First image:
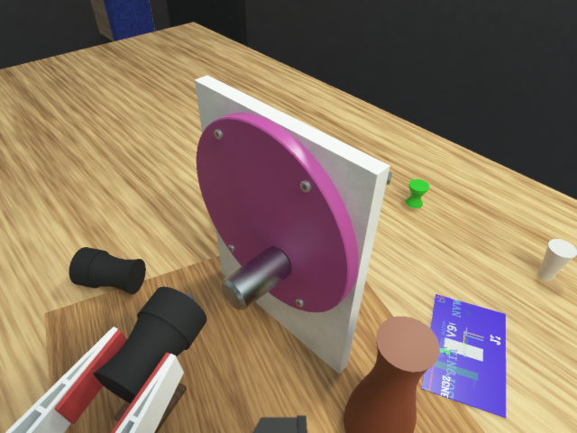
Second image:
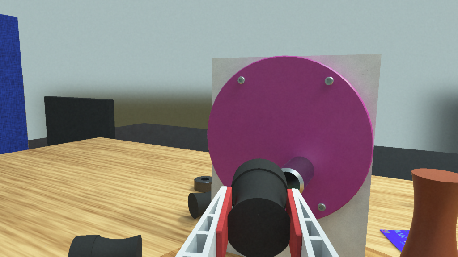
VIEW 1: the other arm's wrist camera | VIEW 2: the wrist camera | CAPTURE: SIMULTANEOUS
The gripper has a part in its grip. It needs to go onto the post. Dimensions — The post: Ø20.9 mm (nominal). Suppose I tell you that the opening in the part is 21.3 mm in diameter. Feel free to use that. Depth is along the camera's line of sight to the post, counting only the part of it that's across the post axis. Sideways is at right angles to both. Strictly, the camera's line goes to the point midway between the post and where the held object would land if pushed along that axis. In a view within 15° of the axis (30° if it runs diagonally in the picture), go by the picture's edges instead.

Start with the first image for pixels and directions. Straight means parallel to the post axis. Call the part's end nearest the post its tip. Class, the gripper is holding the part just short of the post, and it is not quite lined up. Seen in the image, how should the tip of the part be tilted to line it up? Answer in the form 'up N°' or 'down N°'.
down 19°

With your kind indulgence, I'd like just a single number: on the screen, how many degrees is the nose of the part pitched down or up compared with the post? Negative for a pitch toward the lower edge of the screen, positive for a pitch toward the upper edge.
+19°

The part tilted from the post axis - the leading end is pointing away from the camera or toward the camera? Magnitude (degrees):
7° away

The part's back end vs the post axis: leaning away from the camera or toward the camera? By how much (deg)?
7° toward

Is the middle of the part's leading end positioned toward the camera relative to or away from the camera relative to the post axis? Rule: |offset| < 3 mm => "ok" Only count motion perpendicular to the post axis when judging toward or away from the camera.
ok
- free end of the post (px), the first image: [231, 297]
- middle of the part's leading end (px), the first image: [181, 305]
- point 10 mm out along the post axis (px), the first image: [216, 307]
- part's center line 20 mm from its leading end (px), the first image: [158, 337]
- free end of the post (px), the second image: [286, 184]
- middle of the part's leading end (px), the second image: [259, 183]
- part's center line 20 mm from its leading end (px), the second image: [259, 199]
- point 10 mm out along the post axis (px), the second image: [282, 189]
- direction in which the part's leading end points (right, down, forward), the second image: [0.10, -0.22, 0.97]
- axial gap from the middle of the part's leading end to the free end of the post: 24.6 mm
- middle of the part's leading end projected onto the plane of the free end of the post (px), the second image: [272, 173]
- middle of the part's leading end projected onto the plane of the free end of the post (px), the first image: [218, 279]

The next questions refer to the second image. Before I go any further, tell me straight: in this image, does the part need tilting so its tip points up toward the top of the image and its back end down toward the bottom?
No

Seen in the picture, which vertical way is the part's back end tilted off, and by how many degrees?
Down, 5°
